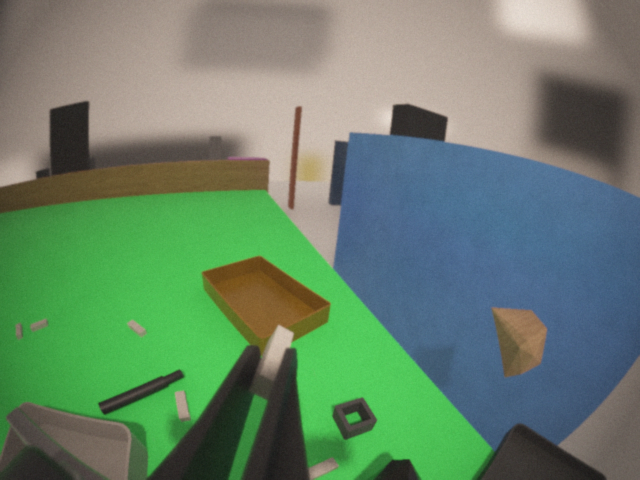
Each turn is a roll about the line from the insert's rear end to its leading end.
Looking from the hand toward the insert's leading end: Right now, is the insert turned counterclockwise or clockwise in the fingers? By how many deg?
Clockwise, 32 deg
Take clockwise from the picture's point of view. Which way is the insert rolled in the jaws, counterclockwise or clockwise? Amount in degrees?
Clockwise, 32 deg
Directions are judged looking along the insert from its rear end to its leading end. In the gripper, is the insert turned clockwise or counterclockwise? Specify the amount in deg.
Clockwise, 32 deg
